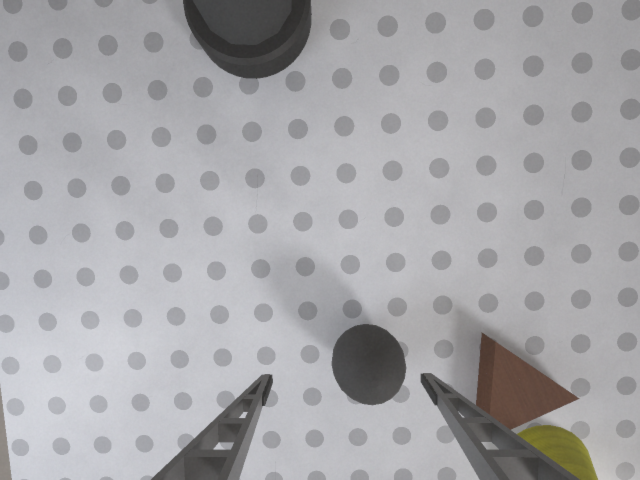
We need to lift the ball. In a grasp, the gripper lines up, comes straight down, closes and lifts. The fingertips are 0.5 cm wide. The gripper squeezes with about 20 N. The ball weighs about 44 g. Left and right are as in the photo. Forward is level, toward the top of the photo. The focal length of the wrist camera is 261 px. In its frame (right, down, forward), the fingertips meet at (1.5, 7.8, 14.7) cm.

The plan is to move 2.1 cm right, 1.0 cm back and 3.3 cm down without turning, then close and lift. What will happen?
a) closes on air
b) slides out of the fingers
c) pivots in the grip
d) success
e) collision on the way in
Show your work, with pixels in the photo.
Open fingertips: (313, 364) and (433, 363)
Their height above the table: 3.2 cm
Way in: clear.
The fingers overlap it by 2.0 cm from their tips.
Width at the pads: 4.9 cm
Once gripped, the pads press on it about 10° from head-on.
Weight: about 44 g
Center of mass: (367, 361), 0.2 cm horizontally from the middle of where it's gripped
The pads can hold that.
Answer: d
